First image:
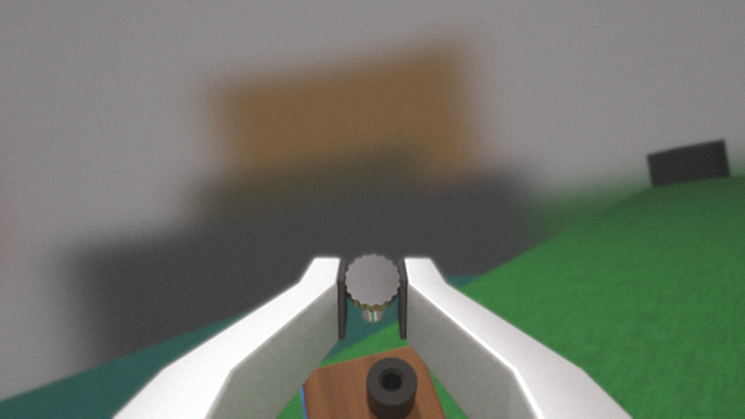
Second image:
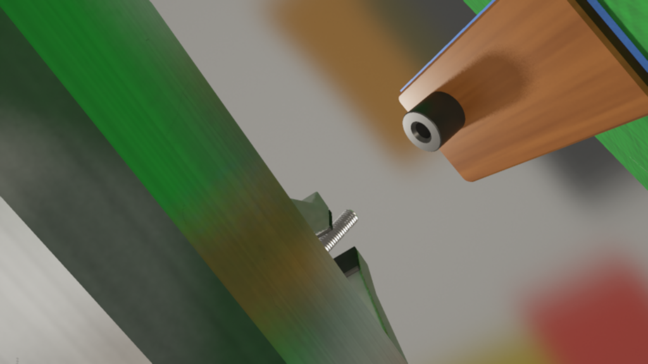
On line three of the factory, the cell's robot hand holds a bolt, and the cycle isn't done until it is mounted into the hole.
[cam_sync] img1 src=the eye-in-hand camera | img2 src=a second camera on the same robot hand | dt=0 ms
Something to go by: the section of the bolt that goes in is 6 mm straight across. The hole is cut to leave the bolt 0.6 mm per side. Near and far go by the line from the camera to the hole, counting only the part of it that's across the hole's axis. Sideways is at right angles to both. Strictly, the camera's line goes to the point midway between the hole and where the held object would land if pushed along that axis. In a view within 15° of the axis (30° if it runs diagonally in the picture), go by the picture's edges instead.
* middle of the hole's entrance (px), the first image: (391, 380)
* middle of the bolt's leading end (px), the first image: (372, 312)
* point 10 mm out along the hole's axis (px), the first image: (392, 367)
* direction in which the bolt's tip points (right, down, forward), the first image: [0.00, 0.53, 0.85]
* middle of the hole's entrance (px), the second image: (420, 132)
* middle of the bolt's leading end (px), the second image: (351, 215)
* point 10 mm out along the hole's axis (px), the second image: (403, 147)
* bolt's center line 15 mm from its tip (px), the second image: (325, 243)
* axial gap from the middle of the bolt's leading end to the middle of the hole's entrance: 41.9 mm
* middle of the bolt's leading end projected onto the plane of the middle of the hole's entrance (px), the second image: (427, 148)
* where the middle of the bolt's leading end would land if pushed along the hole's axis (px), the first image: (372, 376)

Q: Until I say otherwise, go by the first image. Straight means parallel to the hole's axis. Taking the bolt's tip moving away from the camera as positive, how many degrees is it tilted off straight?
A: 12°

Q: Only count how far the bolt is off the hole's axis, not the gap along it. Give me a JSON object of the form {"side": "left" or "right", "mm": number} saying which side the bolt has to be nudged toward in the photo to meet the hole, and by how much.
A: {"side": "right", "mm": 7.1}

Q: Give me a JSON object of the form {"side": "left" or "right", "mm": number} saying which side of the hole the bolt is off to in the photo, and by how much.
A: {"side": "left", "mm": 7.1}

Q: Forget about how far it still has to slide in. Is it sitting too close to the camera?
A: No

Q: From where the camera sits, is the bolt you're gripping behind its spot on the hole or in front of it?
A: Behind
